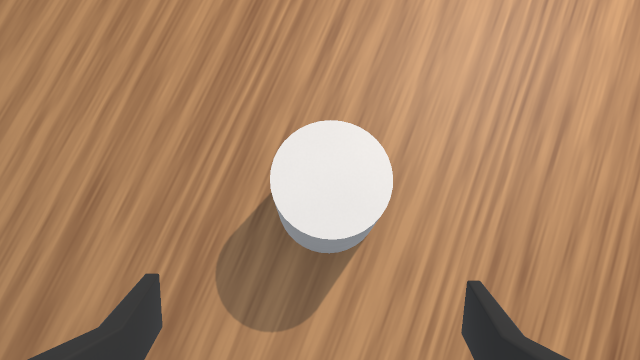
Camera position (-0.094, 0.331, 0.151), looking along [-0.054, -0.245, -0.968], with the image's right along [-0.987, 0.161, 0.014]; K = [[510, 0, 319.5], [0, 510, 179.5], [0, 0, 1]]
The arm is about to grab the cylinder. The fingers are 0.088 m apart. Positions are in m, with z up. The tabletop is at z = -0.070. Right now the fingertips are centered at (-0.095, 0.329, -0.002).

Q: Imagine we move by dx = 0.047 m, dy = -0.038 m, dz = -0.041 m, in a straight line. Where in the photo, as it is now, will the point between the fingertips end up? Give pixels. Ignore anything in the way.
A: (174, 225)

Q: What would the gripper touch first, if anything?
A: The cylinder

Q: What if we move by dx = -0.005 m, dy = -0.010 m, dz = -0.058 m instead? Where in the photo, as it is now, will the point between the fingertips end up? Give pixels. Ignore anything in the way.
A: (322, 278)

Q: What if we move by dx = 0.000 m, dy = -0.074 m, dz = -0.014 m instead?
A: (279, 92)
